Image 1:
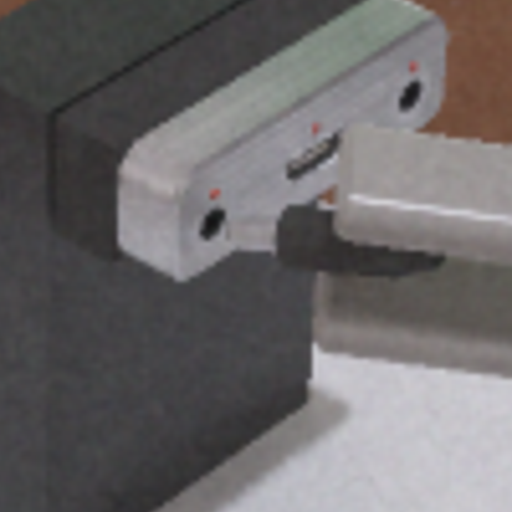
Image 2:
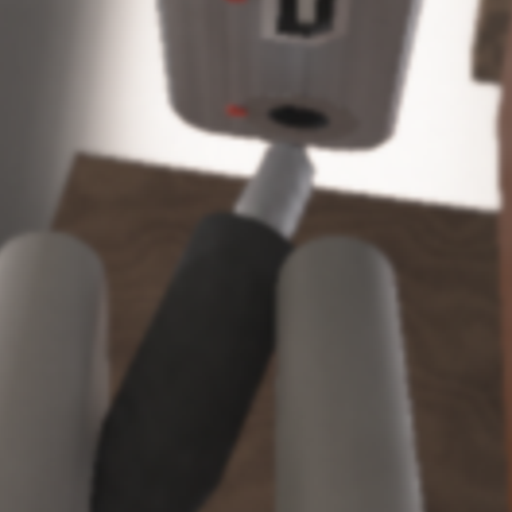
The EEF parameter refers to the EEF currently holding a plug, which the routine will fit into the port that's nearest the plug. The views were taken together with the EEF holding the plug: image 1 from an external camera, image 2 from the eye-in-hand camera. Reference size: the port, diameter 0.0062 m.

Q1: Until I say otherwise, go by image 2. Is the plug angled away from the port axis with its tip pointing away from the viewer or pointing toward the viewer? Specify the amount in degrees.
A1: away, 15°
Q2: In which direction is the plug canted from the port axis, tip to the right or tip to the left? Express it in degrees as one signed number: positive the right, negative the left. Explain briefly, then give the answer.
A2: Tip at (293, 155)
30 mm back along its center line: (164, 444)
If it were straight, that would be at (249, 500)
The difference has a component of 89.8 px to the left
At about 12.08 px/mm, that's 89.8 / 12.08 = 7.4 mm
Its rear end leans asin(7.4 / 30) = 14° that way, so its tip points to the right
So: 14
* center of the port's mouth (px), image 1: (212, 223)
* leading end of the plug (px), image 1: (230, 232)
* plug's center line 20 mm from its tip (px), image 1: (338, 240)
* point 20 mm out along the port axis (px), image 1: (305, 272)
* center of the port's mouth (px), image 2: (298, 117)
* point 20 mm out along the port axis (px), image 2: (271, 331)
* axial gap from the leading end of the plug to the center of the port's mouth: 3.8 mm
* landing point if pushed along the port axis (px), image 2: (298, 117)
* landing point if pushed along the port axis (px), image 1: (212, 222)
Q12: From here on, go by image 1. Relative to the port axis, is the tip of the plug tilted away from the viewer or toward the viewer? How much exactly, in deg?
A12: toward, 2°
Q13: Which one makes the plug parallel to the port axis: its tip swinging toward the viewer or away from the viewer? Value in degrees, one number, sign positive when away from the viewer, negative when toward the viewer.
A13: 2
